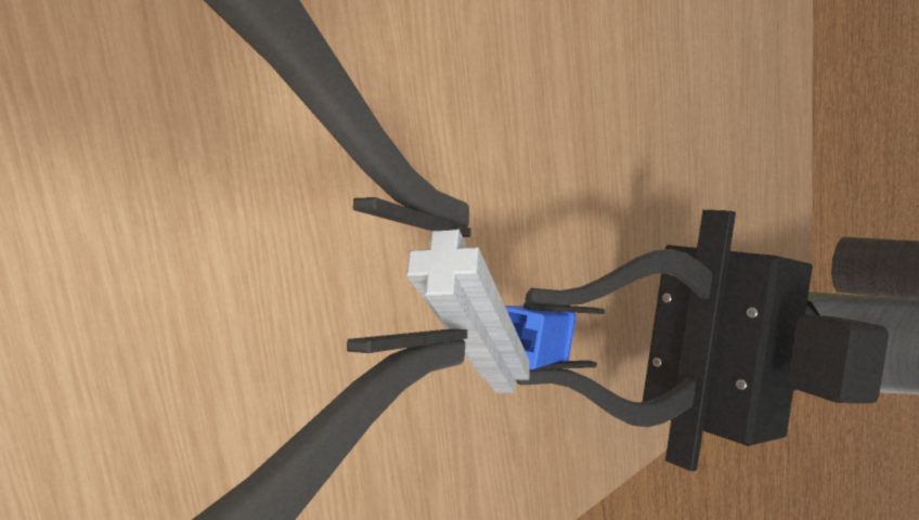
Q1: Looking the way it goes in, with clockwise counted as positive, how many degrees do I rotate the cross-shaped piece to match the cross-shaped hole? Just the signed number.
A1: +14

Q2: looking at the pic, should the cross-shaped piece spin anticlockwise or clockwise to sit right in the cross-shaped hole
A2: clockwise

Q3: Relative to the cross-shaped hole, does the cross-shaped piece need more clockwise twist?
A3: Yes.

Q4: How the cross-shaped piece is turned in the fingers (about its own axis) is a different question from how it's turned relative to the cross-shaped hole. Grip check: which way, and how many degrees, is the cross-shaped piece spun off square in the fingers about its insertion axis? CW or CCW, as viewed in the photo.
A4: CCW 3°

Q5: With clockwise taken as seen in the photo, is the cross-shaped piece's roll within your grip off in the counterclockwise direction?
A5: Yes

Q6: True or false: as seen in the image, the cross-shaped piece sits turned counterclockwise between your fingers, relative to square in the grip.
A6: True

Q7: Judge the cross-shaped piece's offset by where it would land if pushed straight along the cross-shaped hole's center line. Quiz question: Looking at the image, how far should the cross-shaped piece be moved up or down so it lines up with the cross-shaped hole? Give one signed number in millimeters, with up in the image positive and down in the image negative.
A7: +10.3 mm

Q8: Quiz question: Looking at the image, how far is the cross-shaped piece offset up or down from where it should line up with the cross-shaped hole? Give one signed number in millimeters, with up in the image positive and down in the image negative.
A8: -10.3 mm

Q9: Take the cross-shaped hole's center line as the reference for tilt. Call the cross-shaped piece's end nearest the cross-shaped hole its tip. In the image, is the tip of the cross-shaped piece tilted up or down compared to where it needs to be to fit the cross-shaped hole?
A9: down

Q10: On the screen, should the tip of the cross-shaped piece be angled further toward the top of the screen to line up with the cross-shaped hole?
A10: Yes

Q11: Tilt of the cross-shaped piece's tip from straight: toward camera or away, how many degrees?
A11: Away, 14°
